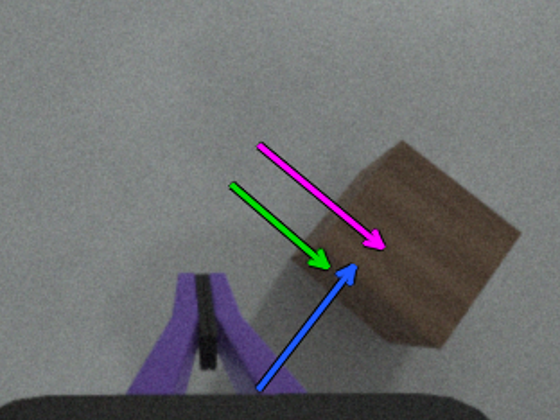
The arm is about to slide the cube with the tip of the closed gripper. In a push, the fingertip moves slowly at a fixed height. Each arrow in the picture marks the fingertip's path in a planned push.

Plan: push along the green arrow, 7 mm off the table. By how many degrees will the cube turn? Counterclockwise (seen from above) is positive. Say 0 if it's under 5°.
47
